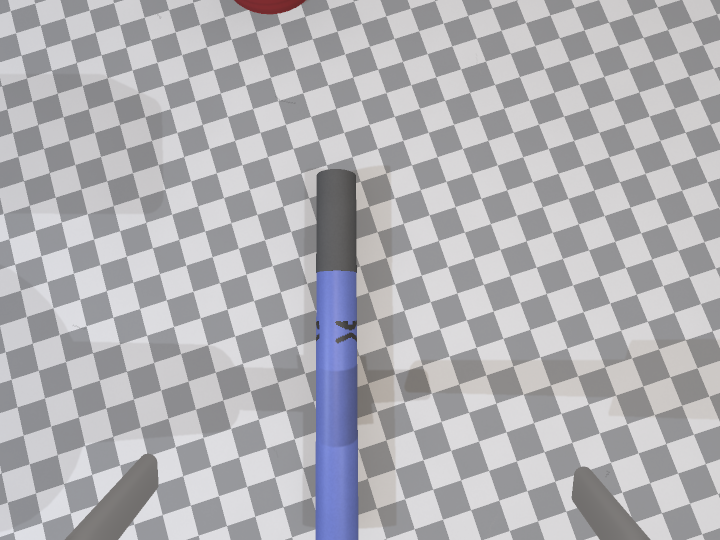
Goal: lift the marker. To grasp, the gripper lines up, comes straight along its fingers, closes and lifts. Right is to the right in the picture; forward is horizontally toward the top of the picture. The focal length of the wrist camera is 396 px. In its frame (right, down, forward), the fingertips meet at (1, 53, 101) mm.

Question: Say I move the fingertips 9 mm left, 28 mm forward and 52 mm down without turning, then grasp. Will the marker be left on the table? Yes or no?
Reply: No
